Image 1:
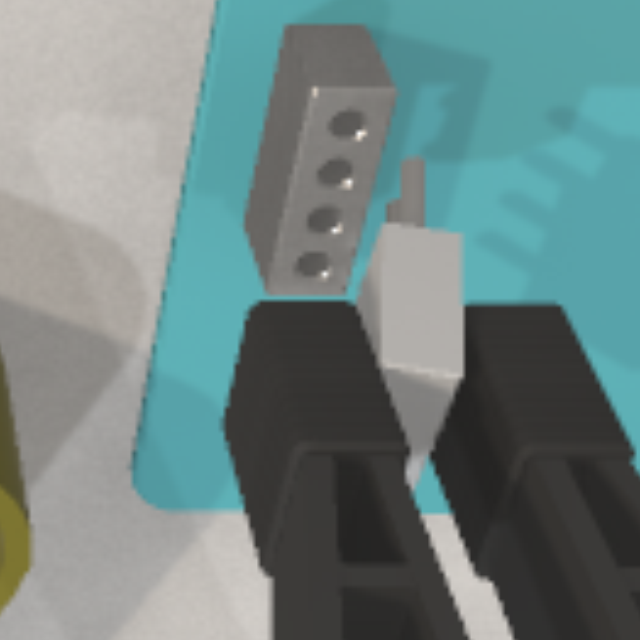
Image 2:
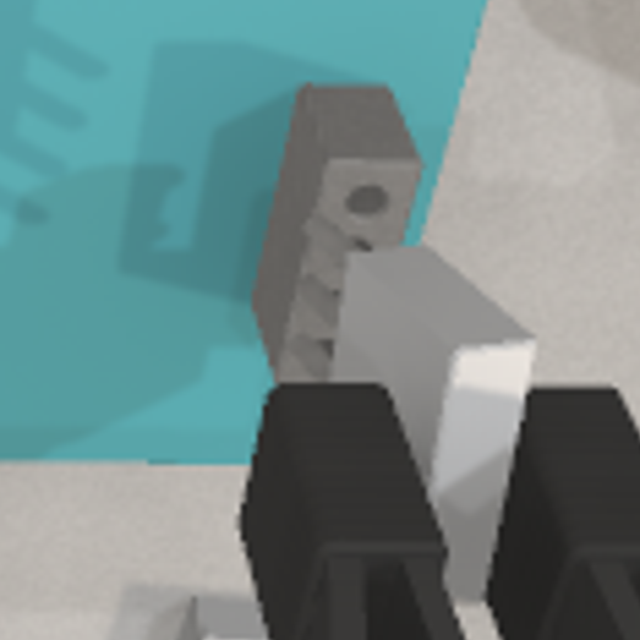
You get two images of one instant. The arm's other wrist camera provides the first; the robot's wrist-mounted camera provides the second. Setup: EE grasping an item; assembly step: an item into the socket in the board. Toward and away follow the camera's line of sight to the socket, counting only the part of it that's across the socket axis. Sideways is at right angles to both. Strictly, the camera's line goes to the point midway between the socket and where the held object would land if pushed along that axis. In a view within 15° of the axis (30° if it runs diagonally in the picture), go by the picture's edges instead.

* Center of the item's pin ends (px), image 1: (391, 226)
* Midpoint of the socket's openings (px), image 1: (330, 198)
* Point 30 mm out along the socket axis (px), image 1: (421, 422)
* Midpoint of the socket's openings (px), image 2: (347, 281)
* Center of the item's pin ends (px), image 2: (303, 314)
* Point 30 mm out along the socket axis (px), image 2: (442, 547)
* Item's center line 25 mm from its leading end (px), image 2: (468, 480)
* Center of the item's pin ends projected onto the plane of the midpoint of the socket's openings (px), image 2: (292, 281)
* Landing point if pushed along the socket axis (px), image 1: (379, 198)

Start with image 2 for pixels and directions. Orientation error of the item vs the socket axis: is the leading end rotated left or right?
Left

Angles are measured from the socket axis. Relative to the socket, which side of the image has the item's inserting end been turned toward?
Left

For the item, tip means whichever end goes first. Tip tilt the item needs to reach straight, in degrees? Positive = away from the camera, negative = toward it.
-5°

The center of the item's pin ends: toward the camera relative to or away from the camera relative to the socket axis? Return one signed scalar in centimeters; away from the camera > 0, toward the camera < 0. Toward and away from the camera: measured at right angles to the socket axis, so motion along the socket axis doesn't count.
-0.18
